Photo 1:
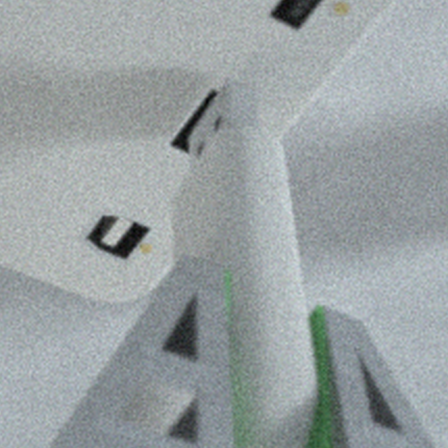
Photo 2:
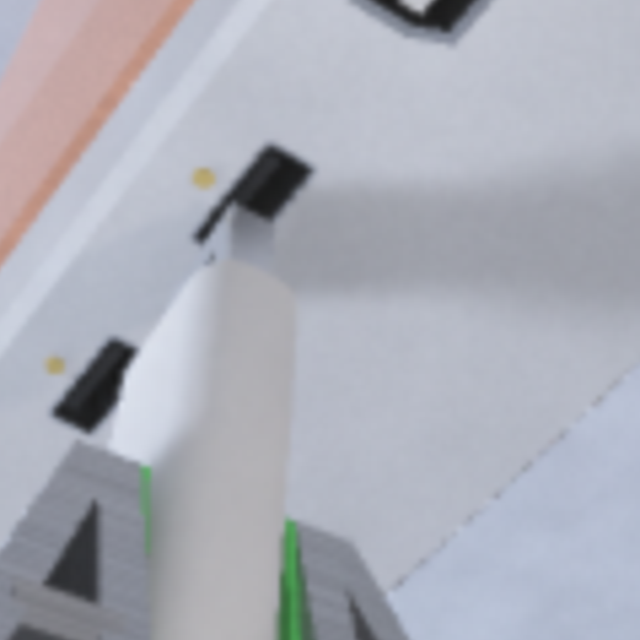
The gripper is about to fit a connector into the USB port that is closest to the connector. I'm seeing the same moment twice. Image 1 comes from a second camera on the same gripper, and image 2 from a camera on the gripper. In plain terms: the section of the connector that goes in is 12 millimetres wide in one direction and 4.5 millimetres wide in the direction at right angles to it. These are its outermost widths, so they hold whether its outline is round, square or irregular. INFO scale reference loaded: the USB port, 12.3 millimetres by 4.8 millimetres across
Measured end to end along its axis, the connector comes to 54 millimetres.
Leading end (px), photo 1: (221, 113)
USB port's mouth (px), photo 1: (204, 123)
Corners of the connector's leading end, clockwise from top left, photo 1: (227, 78), (256, 88), (216, 147), (188, 137)
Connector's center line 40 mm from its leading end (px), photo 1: (240, 359)
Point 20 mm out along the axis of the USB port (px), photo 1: (200, 224)
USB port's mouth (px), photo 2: (252, 204)
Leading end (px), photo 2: (221, 260)
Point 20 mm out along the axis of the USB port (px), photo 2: (250, 353)
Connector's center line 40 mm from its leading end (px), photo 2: (175, 595)
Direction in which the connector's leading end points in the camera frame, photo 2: [0.09, -0.52, 0.85]
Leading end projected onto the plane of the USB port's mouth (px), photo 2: (222, 241)
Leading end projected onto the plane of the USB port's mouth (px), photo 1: (221, 100)

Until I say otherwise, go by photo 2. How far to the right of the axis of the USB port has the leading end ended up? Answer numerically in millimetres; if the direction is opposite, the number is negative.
-2.6

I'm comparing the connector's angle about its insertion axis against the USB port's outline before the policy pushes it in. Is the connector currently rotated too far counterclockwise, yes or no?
Yes.

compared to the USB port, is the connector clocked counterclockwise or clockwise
counterclockwise

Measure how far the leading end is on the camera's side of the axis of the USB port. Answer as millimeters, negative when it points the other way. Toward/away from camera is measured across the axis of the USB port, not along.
-4.2

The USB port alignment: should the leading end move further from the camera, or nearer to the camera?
Nearer

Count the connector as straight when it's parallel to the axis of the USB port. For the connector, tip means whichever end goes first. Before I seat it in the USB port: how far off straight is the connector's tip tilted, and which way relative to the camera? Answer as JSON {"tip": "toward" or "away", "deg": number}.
{"tip": "away", "deg": 2}

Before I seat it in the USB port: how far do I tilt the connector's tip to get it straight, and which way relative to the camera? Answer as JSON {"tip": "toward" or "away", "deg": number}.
{"tip": "toward", "deg": 2}

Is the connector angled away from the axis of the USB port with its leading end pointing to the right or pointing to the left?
Right

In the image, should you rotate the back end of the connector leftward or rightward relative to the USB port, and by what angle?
Rightward, 3°
